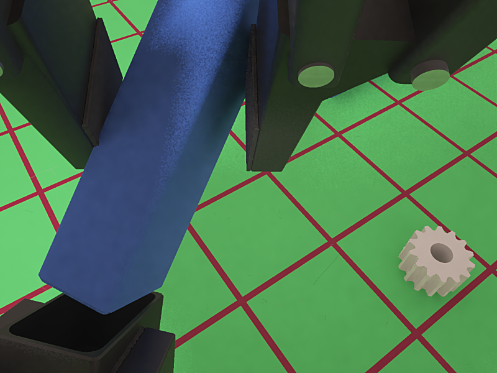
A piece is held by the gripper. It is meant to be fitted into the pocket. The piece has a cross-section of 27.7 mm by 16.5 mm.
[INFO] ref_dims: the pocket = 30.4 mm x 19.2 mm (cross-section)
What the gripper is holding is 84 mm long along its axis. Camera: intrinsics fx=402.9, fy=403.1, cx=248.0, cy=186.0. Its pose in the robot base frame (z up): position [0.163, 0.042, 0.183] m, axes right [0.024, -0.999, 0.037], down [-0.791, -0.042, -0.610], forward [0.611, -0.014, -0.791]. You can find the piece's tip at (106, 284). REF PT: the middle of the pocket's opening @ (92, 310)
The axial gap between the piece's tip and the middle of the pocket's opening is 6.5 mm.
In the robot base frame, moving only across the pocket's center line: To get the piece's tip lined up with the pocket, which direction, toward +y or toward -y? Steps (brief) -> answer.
Move to the right ≈ -2.4 mm, along [0.14, -0.95, -0.28]
Move away from the viewer ≈ 1.2 mm, along [0.70, 0.29, -0.65]
y: -2.4 × -0.95 + 1.2 × 0.29 = 2.6 mm
Final answer: +y

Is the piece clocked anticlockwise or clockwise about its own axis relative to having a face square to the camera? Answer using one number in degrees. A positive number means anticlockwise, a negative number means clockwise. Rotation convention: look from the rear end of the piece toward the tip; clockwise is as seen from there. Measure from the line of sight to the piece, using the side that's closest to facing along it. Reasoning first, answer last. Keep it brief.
Across its tip, its midline runs from (78, 269) to (135, 299)
Square to the camera, that would run from (73, 273) to (138, 295)
So it's rolled about 22° clockwise
Final answer: -22

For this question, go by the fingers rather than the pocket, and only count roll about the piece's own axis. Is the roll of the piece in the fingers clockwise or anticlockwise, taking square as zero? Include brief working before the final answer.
Across its tip, its midline runs from (78, 269) to (135, 299)
Square in the fingers, that would run from (74, 271) to (137, 297)
So it's rolled about 15° clockwise
Final answer: Clockwise

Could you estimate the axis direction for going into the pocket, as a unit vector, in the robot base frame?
[-0.70, 0.11, -0.70]

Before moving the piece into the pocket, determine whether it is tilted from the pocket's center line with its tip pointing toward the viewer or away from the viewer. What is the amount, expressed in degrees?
Toward, 1°

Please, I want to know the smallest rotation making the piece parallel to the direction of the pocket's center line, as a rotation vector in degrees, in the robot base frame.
[-11, -6, 10]

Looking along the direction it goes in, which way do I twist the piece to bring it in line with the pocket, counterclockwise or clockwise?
Twist it 2° counterclockwise.

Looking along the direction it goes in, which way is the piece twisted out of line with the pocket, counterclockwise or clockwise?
It's twisted 2° clockwise out of line.
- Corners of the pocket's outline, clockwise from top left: (0, 331), (90, 278), (159, 294), (94, 355)
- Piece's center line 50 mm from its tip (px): (198, 73)
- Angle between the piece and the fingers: 68°
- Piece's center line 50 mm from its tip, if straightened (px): (132, 49)
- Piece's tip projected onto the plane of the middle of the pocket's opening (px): (103, 312)
